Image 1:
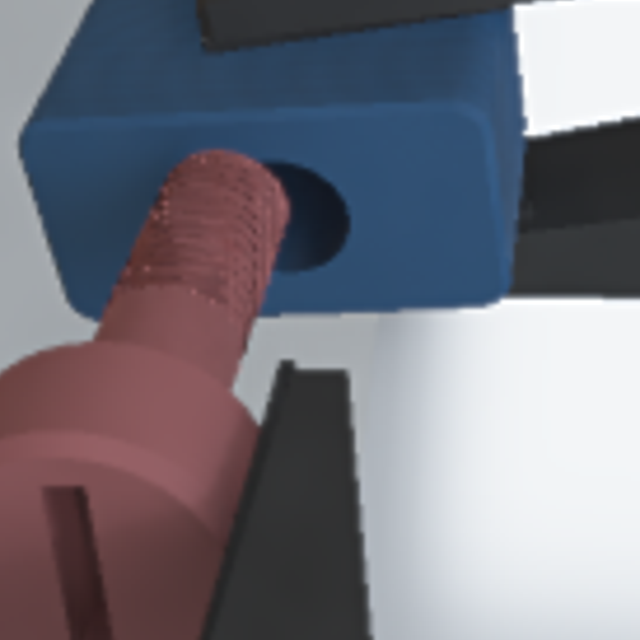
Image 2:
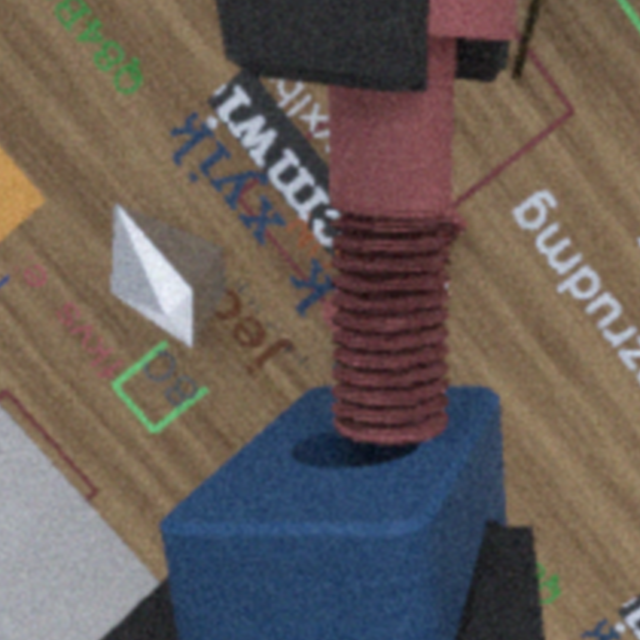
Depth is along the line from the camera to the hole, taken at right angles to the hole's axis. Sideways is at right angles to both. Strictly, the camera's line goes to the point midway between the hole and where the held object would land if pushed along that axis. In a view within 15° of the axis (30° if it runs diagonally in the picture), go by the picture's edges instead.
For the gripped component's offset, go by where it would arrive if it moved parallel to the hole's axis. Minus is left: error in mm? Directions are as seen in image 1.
-5.4 mm
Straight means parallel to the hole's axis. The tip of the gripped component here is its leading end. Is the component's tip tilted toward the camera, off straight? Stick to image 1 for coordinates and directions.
No.
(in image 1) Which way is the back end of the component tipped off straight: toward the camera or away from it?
The back end is tipped toward the camera.
